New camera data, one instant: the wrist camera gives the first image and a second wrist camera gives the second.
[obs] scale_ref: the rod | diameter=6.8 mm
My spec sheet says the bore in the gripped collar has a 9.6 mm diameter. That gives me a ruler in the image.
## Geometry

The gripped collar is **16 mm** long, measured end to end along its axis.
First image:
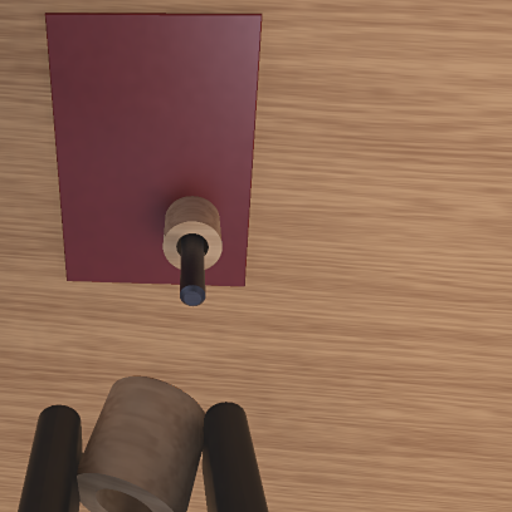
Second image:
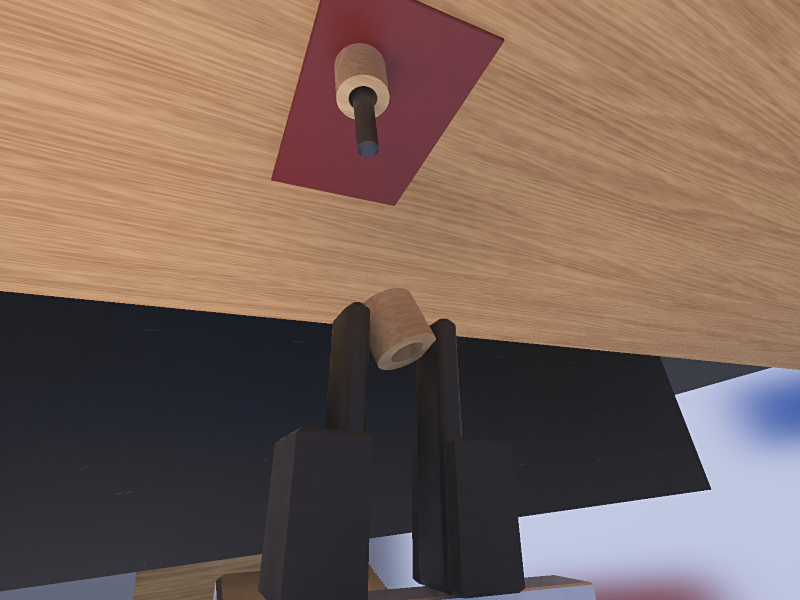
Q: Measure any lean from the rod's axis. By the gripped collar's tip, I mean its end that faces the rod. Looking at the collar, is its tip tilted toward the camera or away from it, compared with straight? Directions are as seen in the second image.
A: away
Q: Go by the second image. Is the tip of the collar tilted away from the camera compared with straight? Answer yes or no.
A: yes
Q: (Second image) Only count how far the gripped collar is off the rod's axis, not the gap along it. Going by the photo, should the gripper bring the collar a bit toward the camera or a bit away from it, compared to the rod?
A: A bit toward the camera, 14.7 mm.
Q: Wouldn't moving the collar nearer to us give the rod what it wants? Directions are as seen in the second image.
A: Yes
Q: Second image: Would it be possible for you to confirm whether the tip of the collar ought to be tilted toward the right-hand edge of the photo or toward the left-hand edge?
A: It ought to be tilted toward the right-hand edge.
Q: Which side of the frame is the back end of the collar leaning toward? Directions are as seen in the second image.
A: Right
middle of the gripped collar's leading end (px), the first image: (158, 408)
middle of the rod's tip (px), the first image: (192, 298)
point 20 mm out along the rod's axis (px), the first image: (192, 356)
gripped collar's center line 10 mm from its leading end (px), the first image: (138, 466)
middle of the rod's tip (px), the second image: (368, 152)
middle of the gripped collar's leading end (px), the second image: (383, 306)
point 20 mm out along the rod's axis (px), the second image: (373, 203)
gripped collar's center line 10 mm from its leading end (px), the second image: (398, 334)
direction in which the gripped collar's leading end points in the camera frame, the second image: [-0.42, -0.78, 0.47]
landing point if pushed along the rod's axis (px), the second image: (371, 184)
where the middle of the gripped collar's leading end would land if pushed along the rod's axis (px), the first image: (168, 254)
